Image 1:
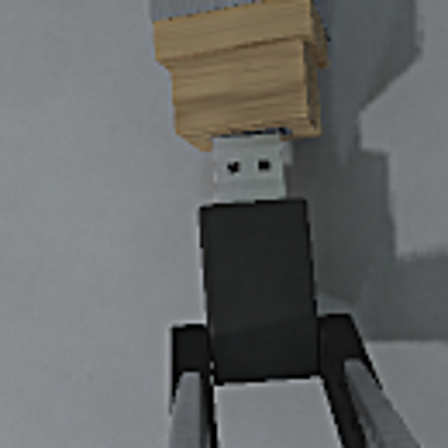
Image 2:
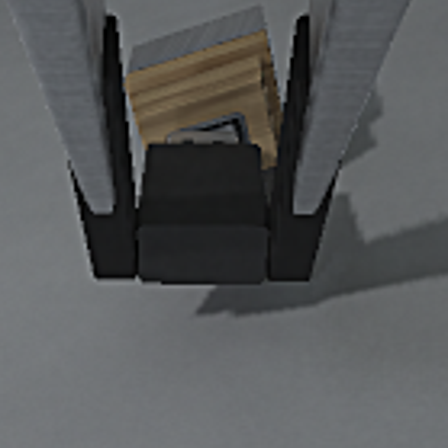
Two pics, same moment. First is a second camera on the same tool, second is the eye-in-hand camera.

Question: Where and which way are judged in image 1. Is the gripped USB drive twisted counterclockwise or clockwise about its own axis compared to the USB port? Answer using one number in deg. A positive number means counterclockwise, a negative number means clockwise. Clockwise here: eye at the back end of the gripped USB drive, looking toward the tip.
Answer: -17
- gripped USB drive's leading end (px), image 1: [245, 137]
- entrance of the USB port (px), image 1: [250, 135]
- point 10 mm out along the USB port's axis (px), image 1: [255, 192]
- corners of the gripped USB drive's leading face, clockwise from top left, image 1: [211, 136], [280, 131], [278, 138], [211, 143]
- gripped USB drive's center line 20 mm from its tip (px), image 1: [255, 250]
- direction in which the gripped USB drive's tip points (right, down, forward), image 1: [-0.08, -0.99, 0.06]
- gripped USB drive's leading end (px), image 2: [202, 143]
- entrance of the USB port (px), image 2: [208, 141]
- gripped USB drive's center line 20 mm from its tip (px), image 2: [202, 189]
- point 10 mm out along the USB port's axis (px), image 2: [208, 163]
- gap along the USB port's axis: 0.2 mm
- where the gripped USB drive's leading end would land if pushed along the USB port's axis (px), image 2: [202, 142]
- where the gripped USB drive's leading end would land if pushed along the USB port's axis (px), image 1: [245, 136]
